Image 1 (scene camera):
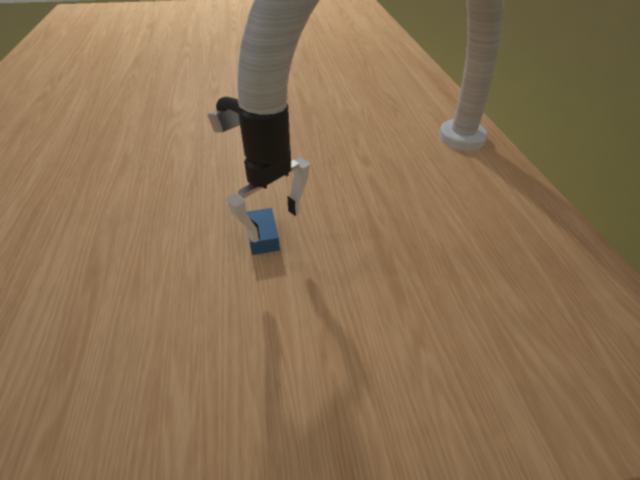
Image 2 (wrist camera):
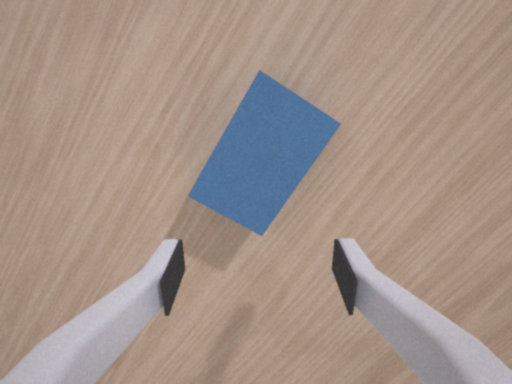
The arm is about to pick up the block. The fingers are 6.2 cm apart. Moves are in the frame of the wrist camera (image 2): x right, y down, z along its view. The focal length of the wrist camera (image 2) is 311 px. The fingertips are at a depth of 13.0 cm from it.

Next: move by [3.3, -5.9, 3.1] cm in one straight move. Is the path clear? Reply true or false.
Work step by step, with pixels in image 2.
Path of the gripper's tip: [258, 254] to [320, 128]
Height above the table: 4.9 cm to -0.1 cm
After 3.4 cm, a finger hits the block at [221, 175].
Answer: false
